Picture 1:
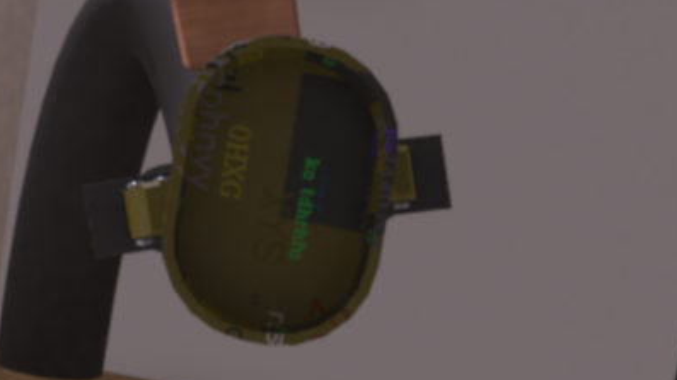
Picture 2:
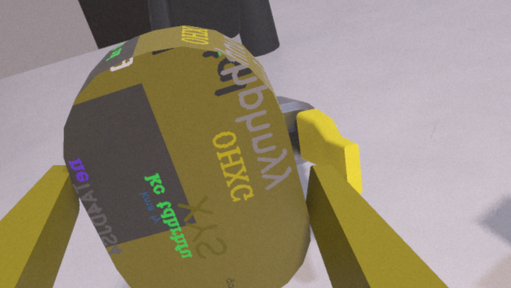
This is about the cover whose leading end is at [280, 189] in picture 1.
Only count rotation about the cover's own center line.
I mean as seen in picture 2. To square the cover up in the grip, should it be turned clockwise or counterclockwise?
clockwise
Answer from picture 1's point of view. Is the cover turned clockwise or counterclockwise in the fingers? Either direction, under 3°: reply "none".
clockwise
